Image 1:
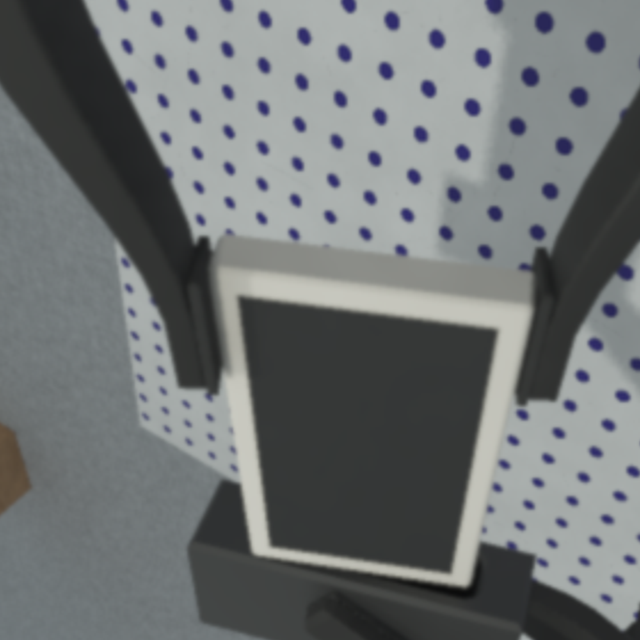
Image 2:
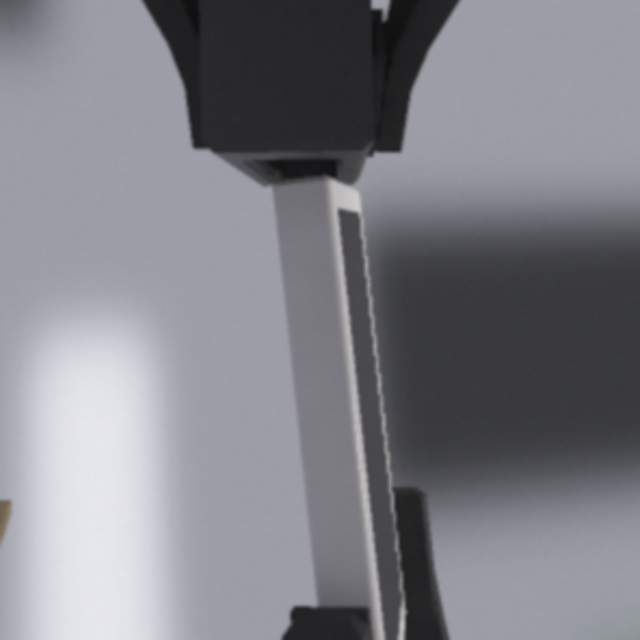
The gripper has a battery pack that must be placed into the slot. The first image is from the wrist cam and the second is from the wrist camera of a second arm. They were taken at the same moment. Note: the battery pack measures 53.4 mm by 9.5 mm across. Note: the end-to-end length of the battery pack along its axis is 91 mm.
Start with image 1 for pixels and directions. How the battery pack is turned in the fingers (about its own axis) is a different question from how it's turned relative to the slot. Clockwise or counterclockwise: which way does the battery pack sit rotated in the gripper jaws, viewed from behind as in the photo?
Clockwise
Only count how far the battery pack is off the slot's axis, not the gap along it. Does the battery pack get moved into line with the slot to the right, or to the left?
right
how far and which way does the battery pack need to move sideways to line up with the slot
0.9 mm right
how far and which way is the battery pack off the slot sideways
0.9 mm left
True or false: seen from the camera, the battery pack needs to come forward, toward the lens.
False
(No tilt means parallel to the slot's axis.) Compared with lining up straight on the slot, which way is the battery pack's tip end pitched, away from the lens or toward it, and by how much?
Away from the lens, 5°
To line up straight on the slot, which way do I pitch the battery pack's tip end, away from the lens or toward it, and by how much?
Toward the lens, 5°
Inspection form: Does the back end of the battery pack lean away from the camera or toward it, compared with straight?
The back end leans 5° toward the camera.
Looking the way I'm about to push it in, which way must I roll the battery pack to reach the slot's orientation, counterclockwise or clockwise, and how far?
Clockwise, 6°.
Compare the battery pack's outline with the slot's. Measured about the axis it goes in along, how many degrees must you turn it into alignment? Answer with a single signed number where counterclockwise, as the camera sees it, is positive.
-6 degrees
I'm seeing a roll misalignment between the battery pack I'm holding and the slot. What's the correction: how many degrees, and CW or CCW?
6° CW
